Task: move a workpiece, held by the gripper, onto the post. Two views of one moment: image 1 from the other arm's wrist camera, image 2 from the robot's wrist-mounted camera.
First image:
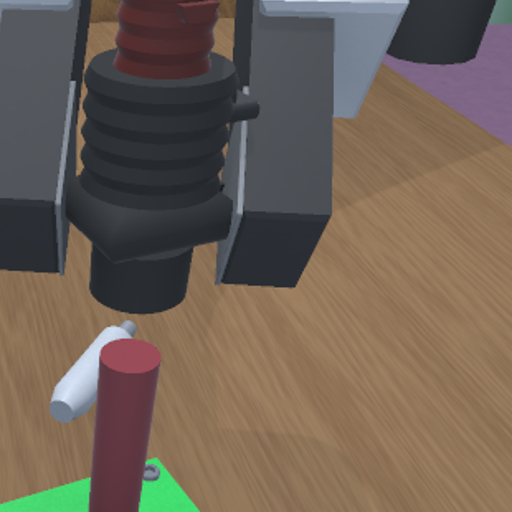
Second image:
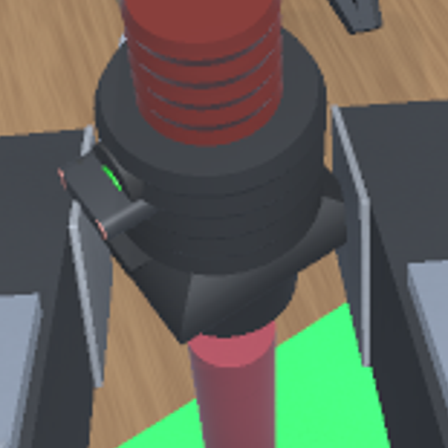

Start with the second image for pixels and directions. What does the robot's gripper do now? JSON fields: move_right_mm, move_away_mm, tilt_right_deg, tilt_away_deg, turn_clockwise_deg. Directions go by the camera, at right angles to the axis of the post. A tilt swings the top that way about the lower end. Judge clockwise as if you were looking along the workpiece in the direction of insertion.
{"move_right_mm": 0.0, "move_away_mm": 0.1, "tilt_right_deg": 0, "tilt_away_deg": 0, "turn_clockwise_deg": 0}
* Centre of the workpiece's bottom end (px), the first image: (137, 289)
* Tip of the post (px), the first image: (130, 355)
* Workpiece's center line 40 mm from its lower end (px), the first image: (164, 37)
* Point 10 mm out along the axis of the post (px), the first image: (135, 310)
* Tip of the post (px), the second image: (230, 326)
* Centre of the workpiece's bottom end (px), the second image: (225, 274)
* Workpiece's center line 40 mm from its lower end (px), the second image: (206, 63)
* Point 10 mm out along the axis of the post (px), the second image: (227, 290)
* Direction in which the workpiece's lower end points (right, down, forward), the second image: [0.09, 0.52, 0.85]
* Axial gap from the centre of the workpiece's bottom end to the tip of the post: 14 mm
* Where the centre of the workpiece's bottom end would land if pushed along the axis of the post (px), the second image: (230, 327)
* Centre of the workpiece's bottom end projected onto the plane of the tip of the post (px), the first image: (130, 355)

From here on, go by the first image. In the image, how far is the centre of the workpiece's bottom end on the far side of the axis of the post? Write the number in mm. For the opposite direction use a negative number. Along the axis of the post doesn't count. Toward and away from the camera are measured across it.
0
